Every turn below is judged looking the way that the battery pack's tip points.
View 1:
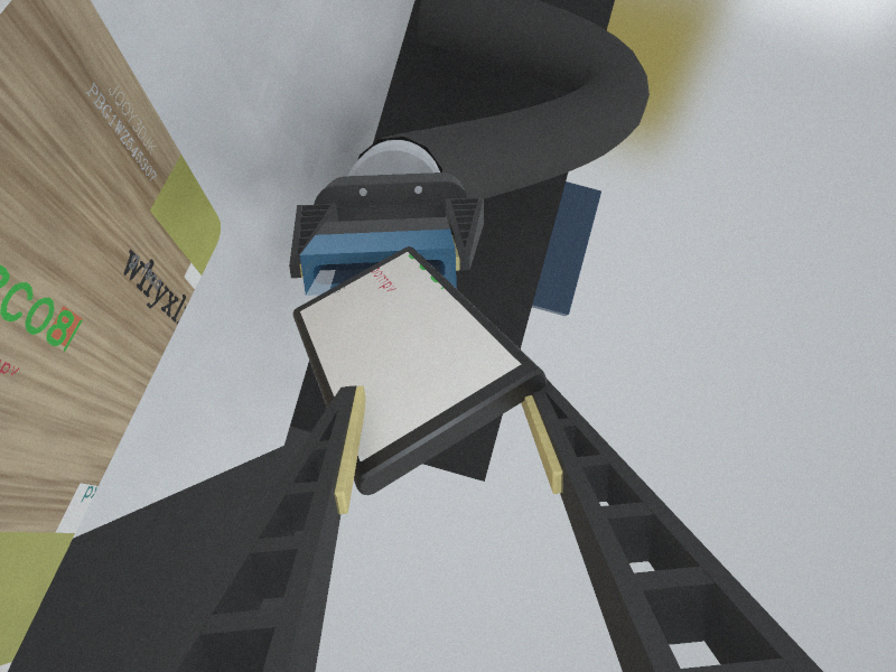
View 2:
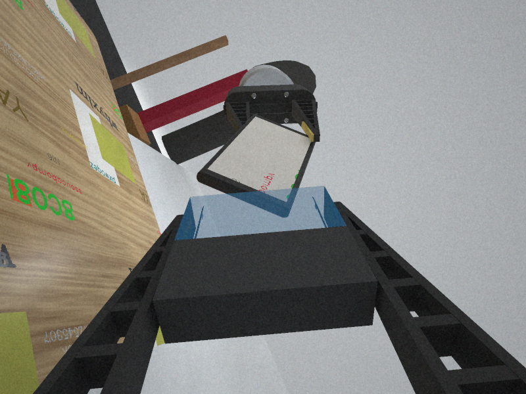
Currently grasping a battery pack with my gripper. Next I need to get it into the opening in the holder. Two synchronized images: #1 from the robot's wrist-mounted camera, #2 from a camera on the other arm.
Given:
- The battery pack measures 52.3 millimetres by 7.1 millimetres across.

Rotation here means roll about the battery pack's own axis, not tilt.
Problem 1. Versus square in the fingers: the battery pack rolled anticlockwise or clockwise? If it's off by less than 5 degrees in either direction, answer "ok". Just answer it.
Anticlockwise
